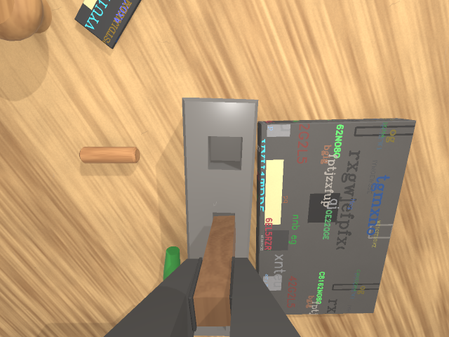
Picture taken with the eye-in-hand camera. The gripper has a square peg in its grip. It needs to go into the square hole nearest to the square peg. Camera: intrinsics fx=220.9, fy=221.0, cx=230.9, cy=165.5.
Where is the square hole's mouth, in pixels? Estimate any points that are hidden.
[223, 222]

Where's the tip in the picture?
[224, 225]

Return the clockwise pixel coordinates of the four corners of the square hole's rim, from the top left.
[212, 212], [234, 213], [234, 232], [212, 231]

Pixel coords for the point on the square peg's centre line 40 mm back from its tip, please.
[216, 286]

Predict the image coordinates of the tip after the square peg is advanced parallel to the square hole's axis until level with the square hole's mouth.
[225, 217]

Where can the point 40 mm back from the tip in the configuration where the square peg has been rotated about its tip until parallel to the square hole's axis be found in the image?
[221, 290]

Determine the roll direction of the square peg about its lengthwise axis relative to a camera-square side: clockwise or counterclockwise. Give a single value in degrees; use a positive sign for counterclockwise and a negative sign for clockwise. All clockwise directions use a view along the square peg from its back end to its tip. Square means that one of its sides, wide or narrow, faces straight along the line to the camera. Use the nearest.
11

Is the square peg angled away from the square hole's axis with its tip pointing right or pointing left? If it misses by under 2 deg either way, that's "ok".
right

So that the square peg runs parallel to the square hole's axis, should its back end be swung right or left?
right

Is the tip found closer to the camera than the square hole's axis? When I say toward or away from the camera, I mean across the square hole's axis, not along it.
yes

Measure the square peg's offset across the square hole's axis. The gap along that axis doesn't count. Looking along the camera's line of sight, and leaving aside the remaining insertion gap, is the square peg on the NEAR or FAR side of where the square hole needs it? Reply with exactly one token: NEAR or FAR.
NEAR

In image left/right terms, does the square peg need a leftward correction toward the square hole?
Yes

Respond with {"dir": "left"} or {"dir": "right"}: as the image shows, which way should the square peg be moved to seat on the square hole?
{"dir": "left"}

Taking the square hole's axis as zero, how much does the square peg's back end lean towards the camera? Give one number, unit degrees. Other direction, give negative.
2

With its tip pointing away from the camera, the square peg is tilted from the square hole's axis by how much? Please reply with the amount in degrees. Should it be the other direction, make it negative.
2

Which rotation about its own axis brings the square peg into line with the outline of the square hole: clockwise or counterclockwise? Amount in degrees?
clockwise, 5 deg
